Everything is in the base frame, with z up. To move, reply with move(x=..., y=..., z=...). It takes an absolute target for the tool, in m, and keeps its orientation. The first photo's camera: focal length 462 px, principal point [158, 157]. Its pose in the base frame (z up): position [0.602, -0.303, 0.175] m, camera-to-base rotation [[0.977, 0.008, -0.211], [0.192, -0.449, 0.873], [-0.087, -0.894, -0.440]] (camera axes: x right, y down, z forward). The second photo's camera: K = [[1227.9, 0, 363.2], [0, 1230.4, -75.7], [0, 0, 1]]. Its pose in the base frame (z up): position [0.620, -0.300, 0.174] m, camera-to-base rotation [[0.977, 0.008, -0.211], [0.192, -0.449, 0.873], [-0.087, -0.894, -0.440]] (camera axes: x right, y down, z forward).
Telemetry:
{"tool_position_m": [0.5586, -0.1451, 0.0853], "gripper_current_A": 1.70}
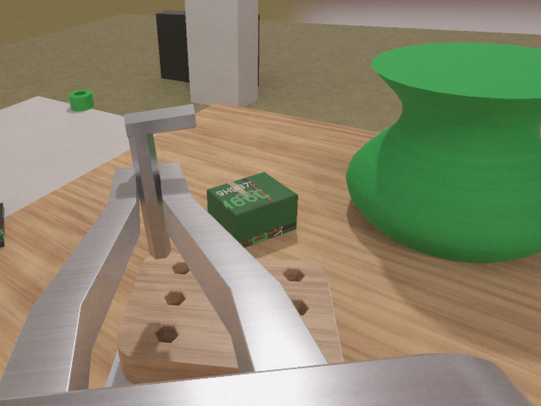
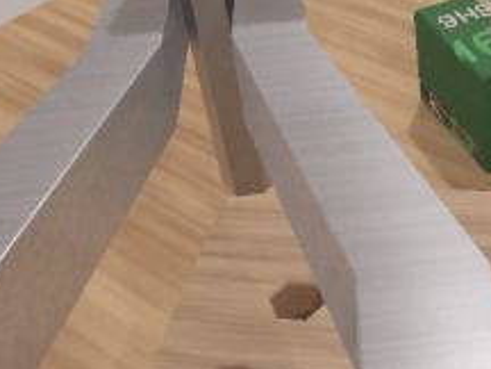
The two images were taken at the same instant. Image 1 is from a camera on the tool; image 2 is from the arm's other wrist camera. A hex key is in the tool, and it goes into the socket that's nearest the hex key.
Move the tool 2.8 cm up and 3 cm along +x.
move(x=0.5886, y=-0.1451, z=0.1133)
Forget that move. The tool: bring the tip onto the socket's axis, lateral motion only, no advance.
move(x=0.5625, y=-0.1431, z=0.0853)
